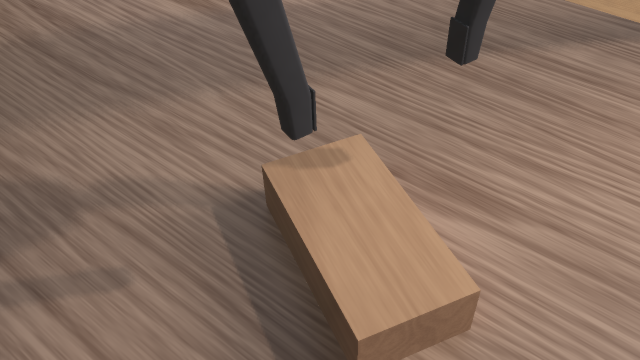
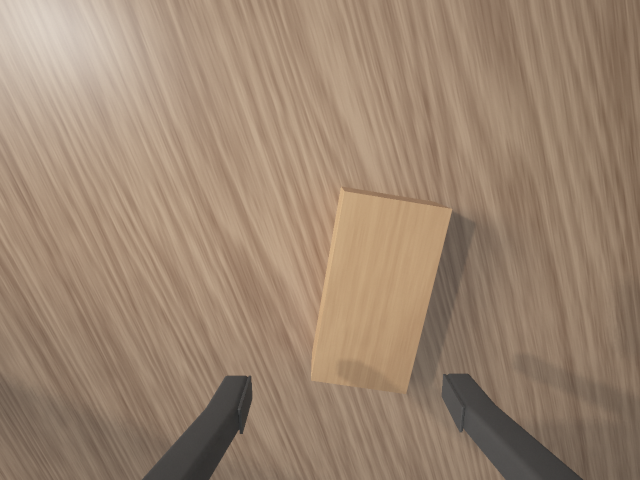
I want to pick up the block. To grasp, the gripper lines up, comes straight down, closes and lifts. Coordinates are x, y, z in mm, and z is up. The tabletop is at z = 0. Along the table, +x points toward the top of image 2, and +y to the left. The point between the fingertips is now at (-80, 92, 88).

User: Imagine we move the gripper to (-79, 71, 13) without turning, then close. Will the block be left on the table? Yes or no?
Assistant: No

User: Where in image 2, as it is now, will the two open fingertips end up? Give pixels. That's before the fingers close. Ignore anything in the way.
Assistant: (310, 306) and (435, 304)

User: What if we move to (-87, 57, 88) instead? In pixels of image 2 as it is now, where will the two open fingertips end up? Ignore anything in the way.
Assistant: (339, 402) and (527, 400)

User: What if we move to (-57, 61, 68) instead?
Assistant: (328, 311) and (500, 310)
